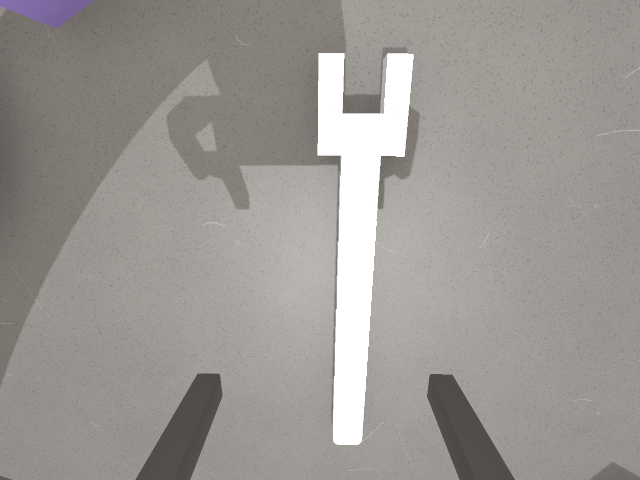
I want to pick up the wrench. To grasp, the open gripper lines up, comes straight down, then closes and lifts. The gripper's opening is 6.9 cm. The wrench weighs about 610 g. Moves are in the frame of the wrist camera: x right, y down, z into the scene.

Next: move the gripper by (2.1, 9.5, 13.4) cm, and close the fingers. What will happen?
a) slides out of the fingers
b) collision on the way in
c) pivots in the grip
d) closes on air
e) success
c

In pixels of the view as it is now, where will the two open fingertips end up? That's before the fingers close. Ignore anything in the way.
(304, 432) and (397, 433)

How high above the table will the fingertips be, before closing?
0.9 cm

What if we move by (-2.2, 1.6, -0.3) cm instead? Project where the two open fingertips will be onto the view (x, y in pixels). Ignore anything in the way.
(151, 437) and (363, 438)

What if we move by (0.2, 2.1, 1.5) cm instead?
(239, 423) and (420, 424)

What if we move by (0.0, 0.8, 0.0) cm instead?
(221, 409) and (428, 410)

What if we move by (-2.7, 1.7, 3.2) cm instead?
(180, 392) and (340, 393)

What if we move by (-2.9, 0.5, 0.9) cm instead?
(149, 387) and (339, 388)

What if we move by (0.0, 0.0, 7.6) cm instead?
(261, 325) and (383, 325)

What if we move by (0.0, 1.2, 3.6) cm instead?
(245, 376) and (401, 377)
